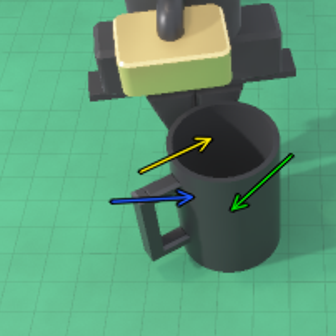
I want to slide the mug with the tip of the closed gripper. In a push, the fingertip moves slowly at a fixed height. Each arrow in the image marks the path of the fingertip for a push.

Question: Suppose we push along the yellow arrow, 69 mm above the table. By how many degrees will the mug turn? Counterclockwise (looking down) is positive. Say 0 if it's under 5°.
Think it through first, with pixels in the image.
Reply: The push goes from [140, 171] to [210, 139].
In the image, it goes mostly right.
The center of mass is at [219, 199]. Projected to the push's height, it's at [216, 168].
The push's line passes above the center of mass.
Pushing right, above the center of mass, turns it clockwise.
Answer: -42
